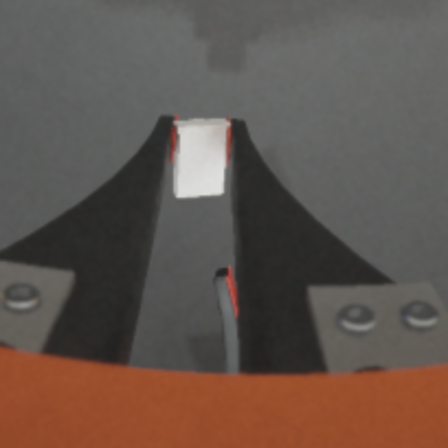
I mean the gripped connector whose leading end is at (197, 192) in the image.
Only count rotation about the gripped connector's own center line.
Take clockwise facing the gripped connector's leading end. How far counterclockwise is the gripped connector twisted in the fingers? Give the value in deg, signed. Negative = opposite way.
-19.1
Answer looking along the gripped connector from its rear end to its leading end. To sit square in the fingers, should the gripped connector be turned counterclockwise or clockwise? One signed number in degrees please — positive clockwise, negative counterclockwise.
19.1
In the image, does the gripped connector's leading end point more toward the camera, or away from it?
Away
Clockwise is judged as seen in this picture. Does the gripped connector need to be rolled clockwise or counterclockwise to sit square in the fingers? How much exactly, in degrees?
19.1° clockwise
